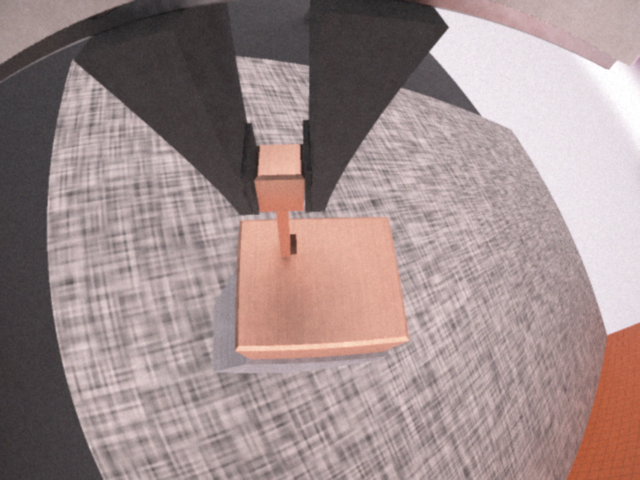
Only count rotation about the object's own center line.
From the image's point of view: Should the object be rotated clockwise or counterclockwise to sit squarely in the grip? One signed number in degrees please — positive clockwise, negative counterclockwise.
+0.1
